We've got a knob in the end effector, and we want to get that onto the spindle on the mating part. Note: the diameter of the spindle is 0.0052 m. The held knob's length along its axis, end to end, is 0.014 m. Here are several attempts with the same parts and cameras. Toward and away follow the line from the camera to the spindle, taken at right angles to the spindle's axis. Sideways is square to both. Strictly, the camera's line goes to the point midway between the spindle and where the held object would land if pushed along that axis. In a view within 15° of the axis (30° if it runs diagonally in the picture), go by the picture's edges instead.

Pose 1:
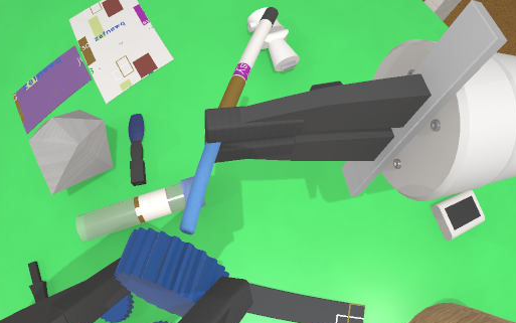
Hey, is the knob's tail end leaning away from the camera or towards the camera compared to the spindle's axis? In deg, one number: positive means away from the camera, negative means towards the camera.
-8
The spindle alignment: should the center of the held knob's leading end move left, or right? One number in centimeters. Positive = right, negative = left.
0.02
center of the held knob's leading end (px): (179, 259)
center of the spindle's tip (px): (186, 232)
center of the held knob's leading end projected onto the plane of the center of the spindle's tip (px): (185, 234)

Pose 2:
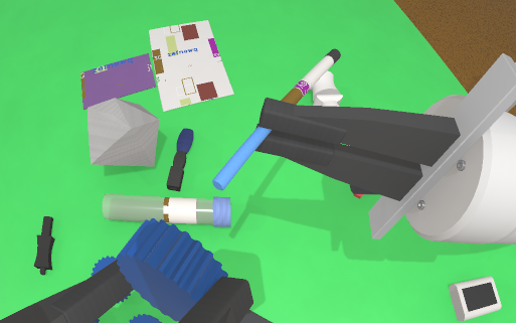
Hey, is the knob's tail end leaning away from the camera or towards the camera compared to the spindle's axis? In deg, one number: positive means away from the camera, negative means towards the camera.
-8
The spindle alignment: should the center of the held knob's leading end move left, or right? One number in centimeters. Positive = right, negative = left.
-0.51
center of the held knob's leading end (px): (183, 260)
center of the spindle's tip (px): (217, 185)
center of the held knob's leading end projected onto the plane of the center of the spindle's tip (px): (224, 200)

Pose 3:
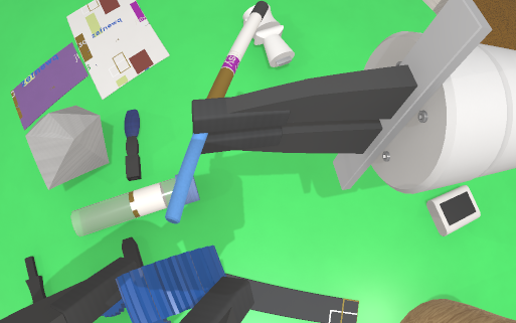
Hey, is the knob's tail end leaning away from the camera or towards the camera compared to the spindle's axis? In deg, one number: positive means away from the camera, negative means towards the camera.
4
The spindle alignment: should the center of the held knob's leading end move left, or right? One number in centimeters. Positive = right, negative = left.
-0.10
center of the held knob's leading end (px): (165, 262)
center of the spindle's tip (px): (171, 221)
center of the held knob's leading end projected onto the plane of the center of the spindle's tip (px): (174, 223)

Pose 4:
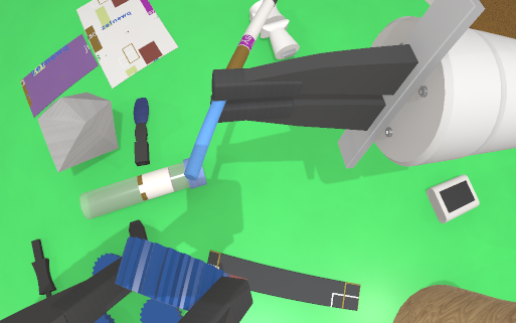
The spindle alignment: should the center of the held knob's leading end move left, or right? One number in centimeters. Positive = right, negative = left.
-0.32
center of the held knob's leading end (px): (178, 259)
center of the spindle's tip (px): (190, 177)
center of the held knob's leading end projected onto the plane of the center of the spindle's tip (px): (199, 180)

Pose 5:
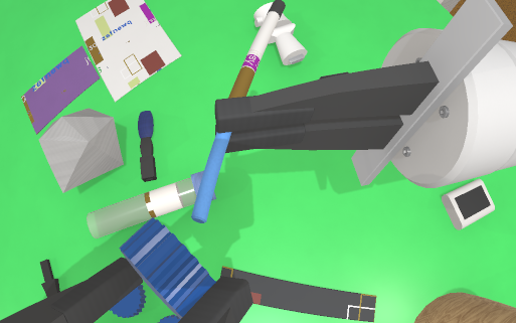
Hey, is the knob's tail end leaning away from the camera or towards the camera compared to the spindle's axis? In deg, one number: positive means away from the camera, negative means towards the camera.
-2
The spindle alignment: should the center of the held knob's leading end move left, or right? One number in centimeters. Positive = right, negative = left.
0.07
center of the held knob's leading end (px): (187, 262)
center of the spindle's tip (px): (198, 220)
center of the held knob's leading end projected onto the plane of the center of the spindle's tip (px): (195, 223)

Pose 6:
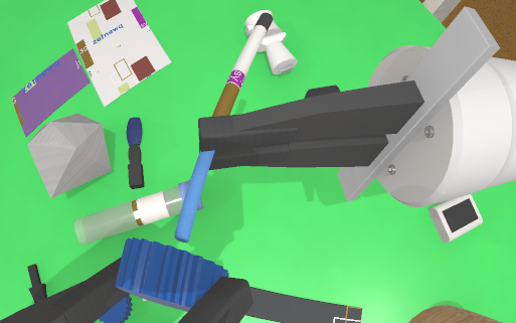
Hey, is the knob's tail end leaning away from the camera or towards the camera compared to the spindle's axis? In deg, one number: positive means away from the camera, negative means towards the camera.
0
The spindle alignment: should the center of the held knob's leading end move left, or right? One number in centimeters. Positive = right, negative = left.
0.00
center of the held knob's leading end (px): (176, 259)
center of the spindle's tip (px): (181, 240)
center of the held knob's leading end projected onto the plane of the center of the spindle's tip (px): (181, 240)

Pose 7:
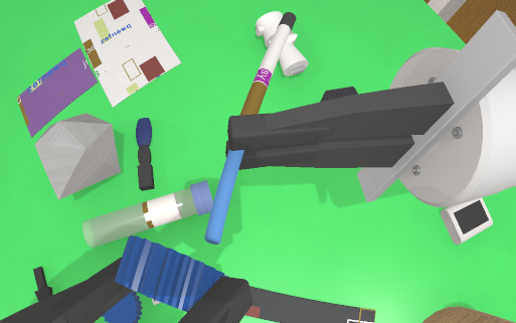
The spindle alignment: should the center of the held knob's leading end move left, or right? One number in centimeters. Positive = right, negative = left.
0.89
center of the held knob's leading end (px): (179, 259)
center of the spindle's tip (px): (212, 242)
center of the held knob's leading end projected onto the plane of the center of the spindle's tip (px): (184, 238)

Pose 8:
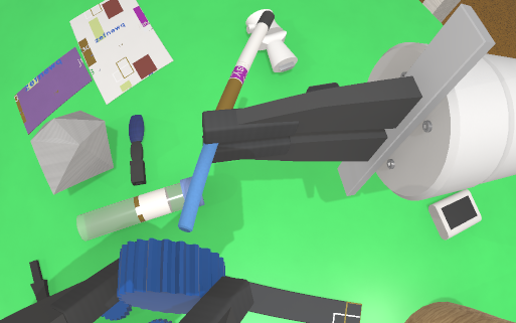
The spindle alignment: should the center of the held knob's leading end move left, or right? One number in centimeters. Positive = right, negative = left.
0.17
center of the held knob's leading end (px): (172, 259)
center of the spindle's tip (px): (184, 229)
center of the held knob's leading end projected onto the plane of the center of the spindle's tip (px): (179, 228)
